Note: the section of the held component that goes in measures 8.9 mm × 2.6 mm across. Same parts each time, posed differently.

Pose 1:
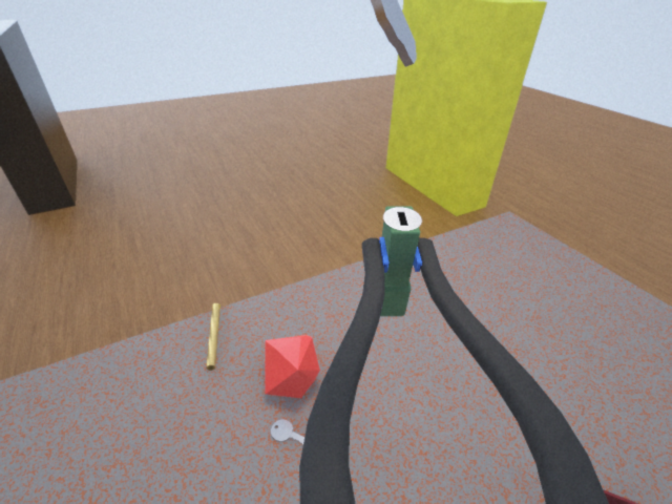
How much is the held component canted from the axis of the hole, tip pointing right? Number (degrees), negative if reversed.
32

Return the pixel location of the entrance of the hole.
[402, 218]

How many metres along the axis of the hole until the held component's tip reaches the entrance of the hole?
0.059 m

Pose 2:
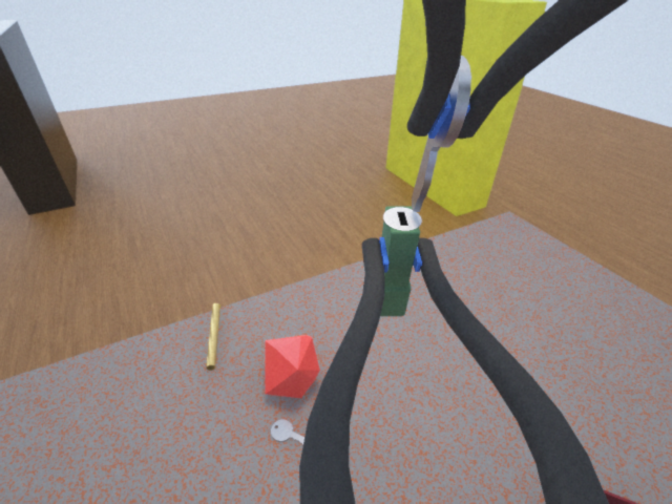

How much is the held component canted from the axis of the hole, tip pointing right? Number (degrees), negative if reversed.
-4

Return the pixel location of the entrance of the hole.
[402, 218]

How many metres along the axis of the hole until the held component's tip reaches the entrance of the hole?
0.003 m

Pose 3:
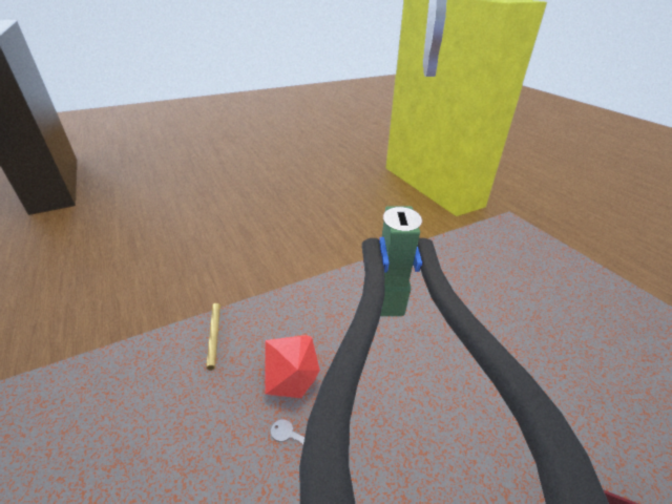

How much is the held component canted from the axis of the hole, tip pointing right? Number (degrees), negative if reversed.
4

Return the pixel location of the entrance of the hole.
[402, 218]

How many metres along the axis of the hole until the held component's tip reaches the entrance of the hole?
0.054 m

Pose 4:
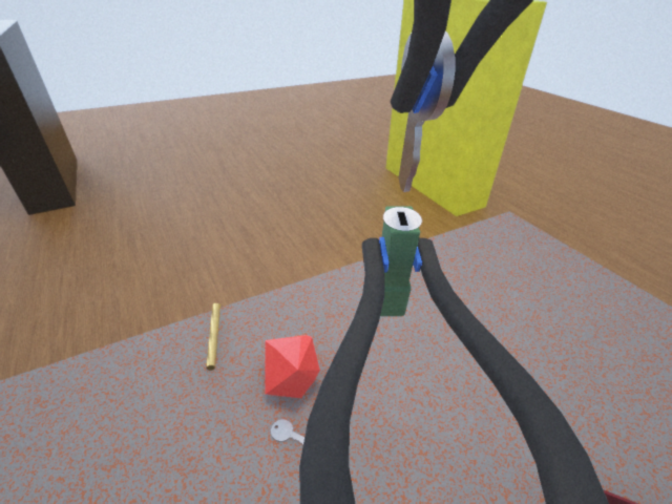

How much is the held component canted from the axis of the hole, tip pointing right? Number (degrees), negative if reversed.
0

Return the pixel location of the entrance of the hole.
[402, 218]

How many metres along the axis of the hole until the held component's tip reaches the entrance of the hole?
0.009 m

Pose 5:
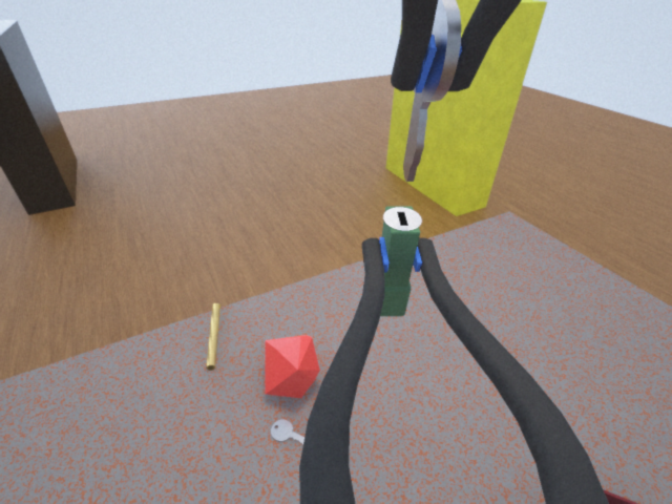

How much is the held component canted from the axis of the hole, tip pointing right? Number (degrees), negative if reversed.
0

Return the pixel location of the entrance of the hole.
[402, 218]

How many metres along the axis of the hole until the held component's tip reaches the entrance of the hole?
0.018 m

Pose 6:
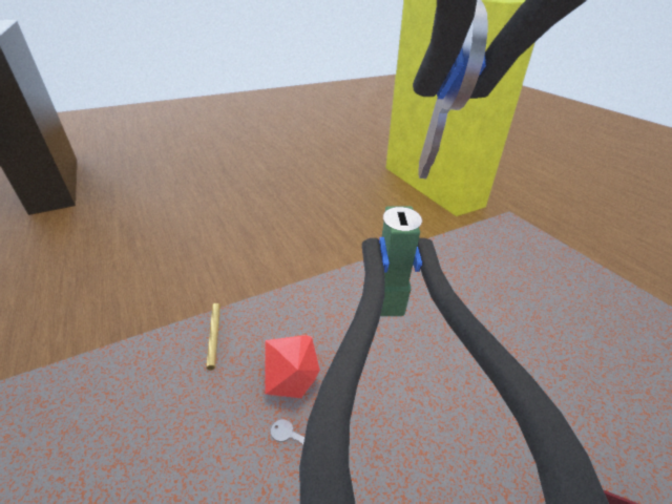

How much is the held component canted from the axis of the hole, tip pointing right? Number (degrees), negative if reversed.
-4

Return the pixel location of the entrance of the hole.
[402, 218]

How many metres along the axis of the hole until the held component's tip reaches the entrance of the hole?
0.018 m
